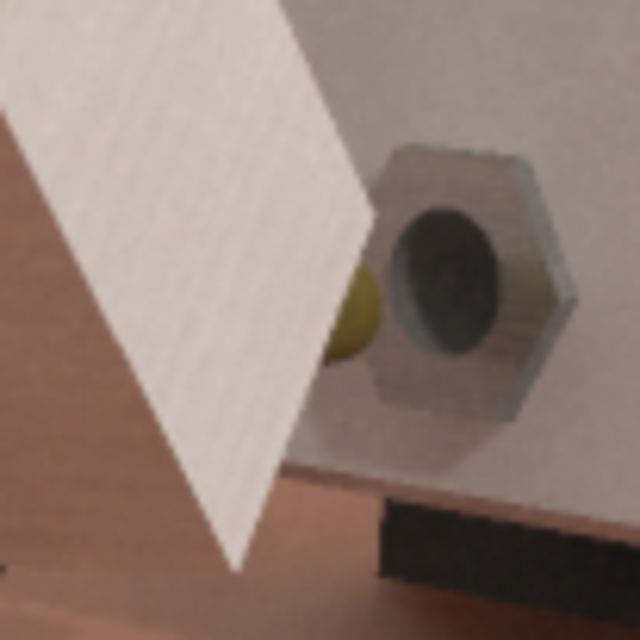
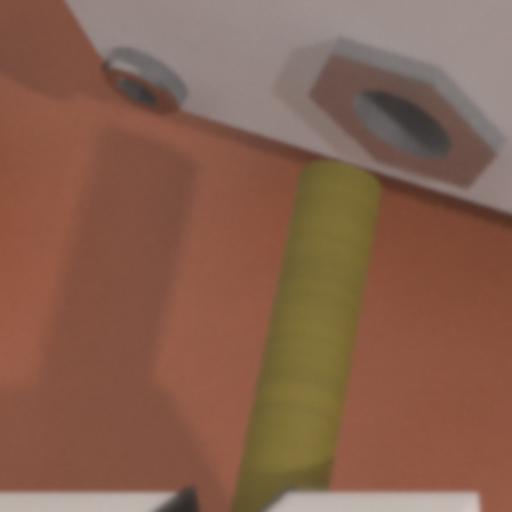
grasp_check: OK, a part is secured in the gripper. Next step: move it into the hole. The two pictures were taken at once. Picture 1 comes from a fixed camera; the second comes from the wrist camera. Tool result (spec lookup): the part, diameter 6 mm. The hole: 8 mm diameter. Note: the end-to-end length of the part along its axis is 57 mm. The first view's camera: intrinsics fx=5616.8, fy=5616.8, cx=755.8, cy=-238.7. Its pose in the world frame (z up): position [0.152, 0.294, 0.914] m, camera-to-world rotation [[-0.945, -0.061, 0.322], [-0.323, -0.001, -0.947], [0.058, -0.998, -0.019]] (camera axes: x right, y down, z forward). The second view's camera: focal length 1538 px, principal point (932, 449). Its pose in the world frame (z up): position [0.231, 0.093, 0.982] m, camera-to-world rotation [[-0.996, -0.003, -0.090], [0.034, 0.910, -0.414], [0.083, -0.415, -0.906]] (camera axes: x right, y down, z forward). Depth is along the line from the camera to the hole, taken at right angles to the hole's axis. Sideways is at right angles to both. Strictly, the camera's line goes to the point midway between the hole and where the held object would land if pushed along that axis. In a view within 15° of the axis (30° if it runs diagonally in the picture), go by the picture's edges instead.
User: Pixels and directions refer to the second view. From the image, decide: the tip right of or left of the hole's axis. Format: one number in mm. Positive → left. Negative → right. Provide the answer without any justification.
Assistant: 1.8

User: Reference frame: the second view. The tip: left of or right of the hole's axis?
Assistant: Left

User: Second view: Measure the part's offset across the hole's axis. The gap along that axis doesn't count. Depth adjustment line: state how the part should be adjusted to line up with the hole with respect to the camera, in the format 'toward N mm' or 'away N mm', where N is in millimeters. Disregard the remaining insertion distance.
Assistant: toward 2.3 mm

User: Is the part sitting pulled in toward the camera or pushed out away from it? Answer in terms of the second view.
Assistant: Pushed out away from the camera, 2.3 mm.

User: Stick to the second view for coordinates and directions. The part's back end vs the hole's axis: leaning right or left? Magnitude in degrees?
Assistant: Right, 15°

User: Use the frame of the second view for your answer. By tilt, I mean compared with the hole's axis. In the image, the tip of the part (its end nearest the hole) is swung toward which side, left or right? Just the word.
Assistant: left
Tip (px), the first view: (330, 305)
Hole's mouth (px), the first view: (444, 282)
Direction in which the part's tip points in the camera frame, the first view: [0.35, 0.00, 0.93]
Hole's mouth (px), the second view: (402, 125)
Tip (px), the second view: (340, 183)
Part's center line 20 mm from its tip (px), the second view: (296, 417)
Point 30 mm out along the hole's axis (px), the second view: (214, 455)
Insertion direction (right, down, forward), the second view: [0.29, -0.86, 0.42]
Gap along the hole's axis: 5.9 mm
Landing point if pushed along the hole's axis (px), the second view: (374, 124)
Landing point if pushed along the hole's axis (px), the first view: (405, 299)
